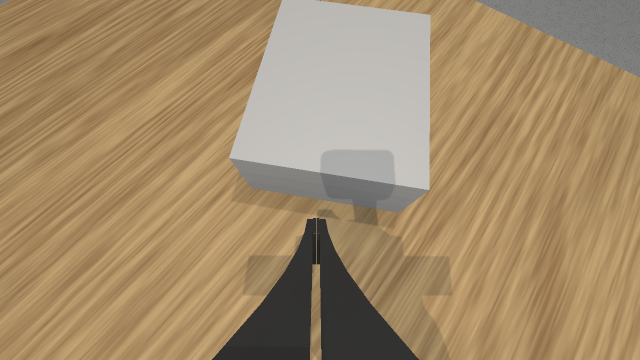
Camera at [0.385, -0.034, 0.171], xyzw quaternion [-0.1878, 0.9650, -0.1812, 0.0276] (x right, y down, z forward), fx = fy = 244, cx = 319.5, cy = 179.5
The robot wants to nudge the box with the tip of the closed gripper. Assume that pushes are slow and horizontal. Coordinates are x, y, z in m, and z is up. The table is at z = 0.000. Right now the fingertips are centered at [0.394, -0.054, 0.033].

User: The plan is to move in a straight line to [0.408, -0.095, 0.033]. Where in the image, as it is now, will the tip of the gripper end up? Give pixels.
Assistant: [319, 162]

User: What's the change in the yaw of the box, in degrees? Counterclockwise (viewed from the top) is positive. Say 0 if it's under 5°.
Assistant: 0
